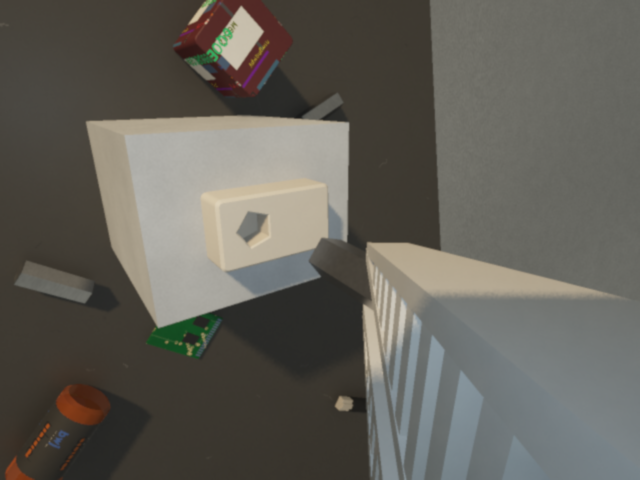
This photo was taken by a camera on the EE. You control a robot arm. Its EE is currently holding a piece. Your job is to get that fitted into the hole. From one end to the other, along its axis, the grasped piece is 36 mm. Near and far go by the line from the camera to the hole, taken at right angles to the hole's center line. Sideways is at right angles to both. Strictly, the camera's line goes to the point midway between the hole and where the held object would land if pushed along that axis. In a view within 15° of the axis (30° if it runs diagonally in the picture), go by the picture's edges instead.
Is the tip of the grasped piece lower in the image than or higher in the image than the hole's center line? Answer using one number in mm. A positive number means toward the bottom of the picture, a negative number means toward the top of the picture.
-3.7
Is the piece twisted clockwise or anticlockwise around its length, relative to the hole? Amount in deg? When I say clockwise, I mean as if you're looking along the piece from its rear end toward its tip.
0 deg
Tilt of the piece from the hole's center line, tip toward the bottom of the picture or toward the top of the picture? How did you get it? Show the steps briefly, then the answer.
Tip at (325,255)
10 mm back along its center line: (345,266)
If it were straight, that would be at (345,265)
The difference has a component of 1.0 px toward the bottom of the picture
At about 3.34 px/mm, that's 1.0 / 3.34 = 0.3 mm
Its rear end leans asin(0.3 / 10) = 2° that way, so its tip points toward the top of the picture
=> Up
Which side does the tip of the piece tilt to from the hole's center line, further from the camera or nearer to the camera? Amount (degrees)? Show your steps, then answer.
If it were straight, the piece would be seen about 41° from end-on
It's seen about 43° from end-on
Its rear end leans 43 - 41 = 2° further from the camera, so its tip points nearer to the camera
=> 2 deg nearer
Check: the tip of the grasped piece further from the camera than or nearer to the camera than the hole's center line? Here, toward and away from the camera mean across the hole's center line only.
Further
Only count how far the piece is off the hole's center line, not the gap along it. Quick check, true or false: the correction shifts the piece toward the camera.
True
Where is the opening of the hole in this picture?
(255,229)
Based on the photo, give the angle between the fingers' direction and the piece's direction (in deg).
35
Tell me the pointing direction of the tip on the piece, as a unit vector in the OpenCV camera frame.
[-0.58, -0.31, 0.76]
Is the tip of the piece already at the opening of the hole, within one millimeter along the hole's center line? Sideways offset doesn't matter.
No
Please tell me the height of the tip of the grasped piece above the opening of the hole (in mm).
36.6
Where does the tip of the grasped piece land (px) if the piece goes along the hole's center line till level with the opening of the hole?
(270,226)
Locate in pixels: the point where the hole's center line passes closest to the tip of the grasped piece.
(308,259)
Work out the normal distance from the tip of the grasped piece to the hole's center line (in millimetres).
6.7
